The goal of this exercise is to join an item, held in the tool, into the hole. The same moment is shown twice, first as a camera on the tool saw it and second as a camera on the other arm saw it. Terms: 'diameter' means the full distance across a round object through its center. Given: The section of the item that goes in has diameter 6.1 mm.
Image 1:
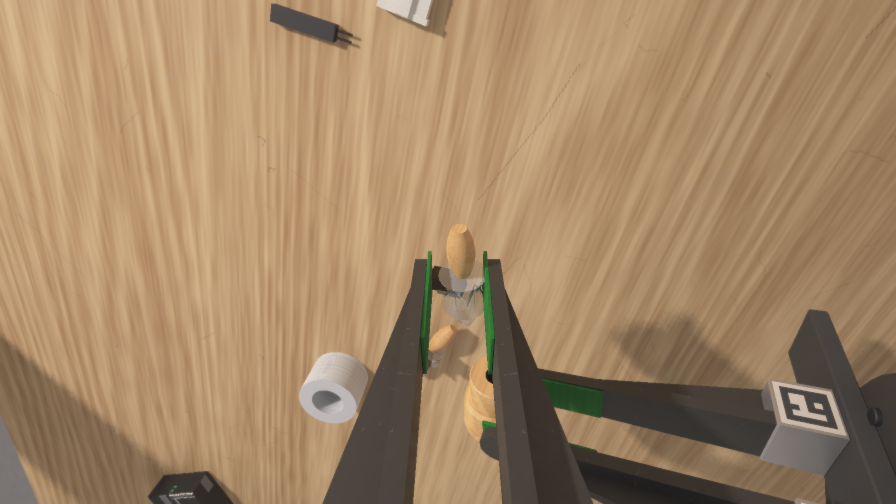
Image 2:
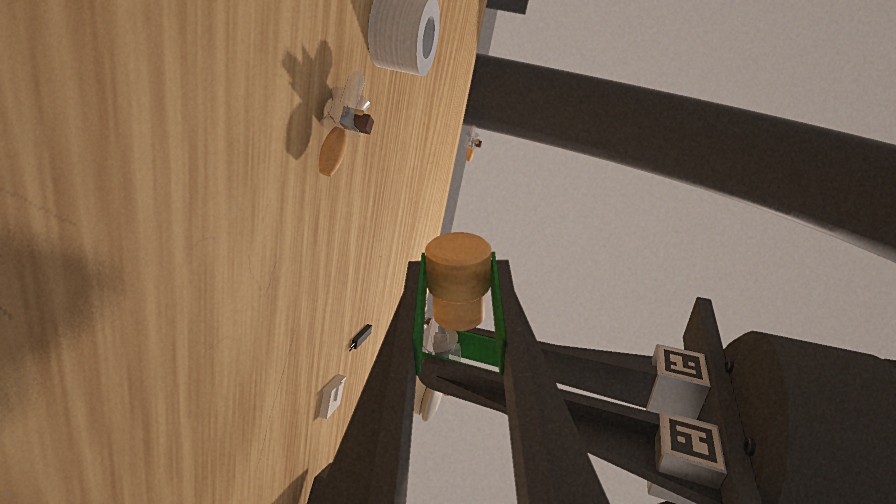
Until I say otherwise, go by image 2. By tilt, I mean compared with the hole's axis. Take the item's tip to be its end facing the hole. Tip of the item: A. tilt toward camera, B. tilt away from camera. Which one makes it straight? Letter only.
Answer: B
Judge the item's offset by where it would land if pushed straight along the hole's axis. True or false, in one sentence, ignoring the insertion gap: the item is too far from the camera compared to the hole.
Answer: True, it is too far from the camera.
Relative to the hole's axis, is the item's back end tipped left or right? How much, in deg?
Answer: 4.8° right
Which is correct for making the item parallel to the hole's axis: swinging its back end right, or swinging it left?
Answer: Left
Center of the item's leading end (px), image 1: (466, 322)
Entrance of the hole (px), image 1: (495, 375)
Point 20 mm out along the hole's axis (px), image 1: (499, 334)
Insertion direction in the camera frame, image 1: [0.01, 0.79, 0.61]
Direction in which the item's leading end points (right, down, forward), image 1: [0.08, 0.75, 0.66]
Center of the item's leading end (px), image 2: (436, 318)
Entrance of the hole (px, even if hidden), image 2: (459, 315)
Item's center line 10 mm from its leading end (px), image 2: (439, 338)
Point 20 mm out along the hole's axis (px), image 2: (459, 360)
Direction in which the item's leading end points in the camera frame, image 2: [-0.11, -0.85, -0.52]
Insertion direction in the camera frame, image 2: [-0.02, -0.87, -0.49]
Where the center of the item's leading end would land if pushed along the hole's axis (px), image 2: (434, 292)
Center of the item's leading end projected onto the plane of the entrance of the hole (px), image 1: (466, 345)
